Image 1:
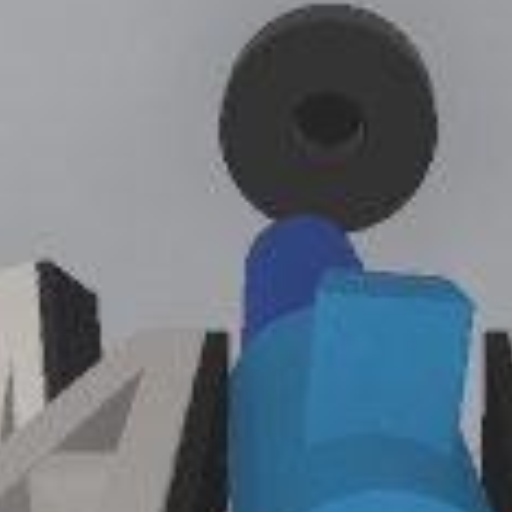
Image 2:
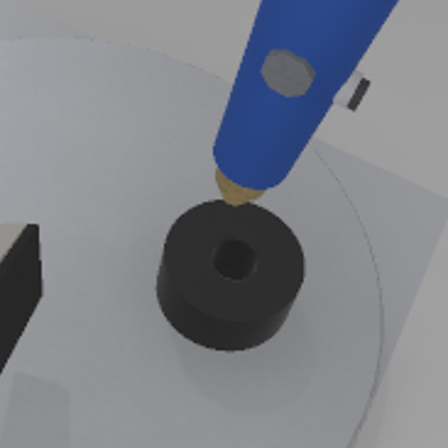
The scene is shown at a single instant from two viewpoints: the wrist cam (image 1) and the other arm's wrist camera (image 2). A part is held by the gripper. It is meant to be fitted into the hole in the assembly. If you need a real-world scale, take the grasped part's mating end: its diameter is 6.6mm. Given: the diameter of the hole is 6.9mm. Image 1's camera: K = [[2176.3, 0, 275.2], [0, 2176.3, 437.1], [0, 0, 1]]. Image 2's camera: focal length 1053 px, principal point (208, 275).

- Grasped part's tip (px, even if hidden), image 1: (295, 245)
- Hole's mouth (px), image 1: (328, 129)
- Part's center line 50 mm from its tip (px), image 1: (339, 437)
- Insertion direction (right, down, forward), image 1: [0.04, -0.36, 0.93]
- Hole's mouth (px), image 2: (235, 258)
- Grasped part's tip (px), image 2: (233, 196)
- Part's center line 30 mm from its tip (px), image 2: (310, 32)
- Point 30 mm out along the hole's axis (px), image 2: (279, 129)
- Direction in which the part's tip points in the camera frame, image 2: [-0.24, 0.49, 0.84]
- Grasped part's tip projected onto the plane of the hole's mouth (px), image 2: (206, 280)
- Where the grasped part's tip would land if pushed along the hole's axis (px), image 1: (301, 184)
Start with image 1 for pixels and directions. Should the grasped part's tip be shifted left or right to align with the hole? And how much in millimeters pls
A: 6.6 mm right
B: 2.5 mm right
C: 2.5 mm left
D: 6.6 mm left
B
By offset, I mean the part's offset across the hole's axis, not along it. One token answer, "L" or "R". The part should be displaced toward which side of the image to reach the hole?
R
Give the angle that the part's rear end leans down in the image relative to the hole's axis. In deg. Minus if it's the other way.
-1
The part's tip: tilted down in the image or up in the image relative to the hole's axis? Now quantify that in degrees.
Down, 1 degree
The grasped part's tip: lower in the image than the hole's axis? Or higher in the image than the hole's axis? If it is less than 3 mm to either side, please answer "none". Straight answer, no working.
Lower
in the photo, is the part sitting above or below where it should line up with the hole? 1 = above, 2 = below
2
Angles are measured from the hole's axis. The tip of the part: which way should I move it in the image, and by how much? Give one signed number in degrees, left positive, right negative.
-5°
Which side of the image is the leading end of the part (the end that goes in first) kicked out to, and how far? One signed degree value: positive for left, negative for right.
5°
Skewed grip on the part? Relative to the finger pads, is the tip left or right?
Left
